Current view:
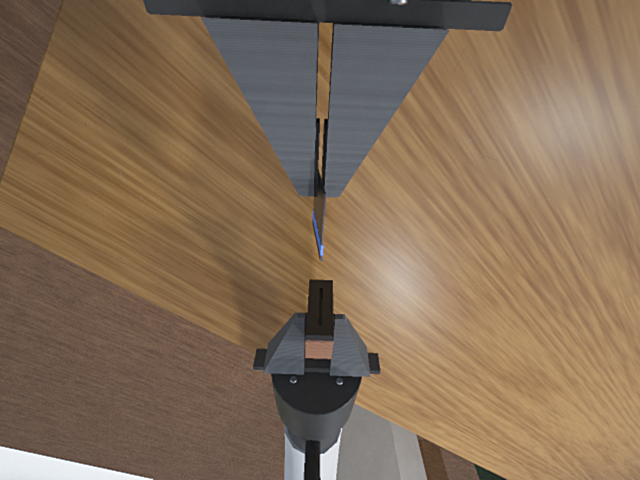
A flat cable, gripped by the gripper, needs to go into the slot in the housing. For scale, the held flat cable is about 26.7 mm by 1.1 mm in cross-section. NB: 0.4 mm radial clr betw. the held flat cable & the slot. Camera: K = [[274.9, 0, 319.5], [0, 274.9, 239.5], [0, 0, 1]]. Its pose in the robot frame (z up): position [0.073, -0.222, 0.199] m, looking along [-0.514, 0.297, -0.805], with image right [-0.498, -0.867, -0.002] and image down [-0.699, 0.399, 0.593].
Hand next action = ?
Tilt the flat cable's back end 2.0 deg away from the camera, pivoting on its leading end. Roll it 9.7 deg clockwise, as seen from its back end. Shift the flat cable 3.8 mm right. Then guide it straight in.

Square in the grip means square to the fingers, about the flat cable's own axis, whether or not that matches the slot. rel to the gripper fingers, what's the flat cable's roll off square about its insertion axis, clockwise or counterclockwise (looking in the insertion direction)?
counterclockwise

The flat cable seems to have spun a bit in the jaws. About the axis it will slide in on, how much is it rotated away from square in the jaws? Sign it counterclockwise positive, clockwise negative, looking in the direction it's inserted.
9.7°

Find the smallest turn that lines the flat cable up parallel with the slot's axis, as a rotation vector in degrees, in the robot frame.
[1, 2, 0]

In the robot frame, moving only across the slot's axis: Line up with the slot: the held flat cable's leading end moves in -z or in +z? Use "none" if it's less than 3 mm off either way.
none

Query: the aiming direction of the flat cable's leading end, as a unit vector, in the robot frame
[-0.84, 0.53, -0.11]

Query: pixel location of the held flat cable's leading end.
(317, 241)

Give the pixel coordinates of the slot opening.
(320, 304)

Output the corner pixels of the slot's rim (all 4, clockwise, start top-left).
(319, 287), (322, 287), (321, 324), (318, 324)

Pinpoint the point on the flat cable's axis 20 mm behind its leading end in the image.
(318, 208)

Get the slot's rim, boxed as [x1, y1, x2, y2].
[318, 287, 322, 324]

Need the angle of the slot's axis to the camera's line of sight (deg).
36.0

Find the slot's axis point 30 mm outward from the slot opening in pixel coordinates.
(322, 271)

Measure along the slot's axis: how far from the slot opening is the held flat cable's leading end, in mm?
52.0 mm

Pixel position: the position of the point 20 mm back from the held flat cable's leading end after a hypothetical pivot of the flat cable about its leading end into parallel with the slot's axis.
(318, 207)

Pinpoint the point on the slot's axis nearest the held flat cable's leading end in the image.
(324, 241)

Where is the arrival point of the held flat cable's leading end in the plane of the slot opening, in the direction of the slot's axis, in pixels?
(314, 305)
